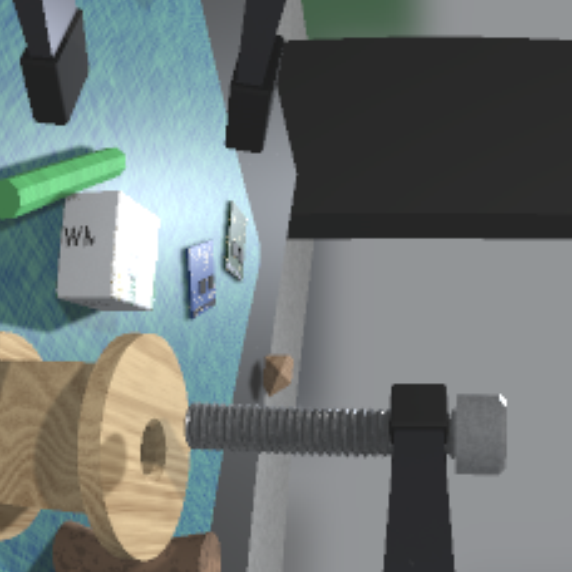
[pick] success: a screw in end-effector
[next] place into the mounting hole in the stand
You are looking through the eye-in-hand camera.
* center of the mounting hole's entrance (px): x=153, y=451
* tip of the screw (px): x=192, y=425
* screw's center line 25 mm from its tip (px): x=290, y=430
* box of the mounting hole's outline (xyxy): [143, 426, 163, 476]
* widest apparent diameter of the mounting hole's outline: 50 px
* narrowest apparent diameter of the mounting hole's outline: 19 px
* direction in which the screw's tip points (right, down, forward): [-1.00, -0.01, 0.06]
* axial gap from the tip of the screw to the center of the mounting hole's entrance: 10.5 mm
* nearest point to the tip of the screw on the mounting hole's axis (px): x=192, y=453
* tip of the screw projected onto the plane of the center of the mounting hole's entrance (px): x=153, y=424

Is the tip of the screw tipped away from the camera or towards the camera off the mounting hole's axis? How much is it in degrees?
2° away

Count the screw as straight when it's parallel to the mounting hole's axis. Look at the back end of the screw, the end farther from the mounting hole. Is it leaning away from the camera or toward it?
Toward it
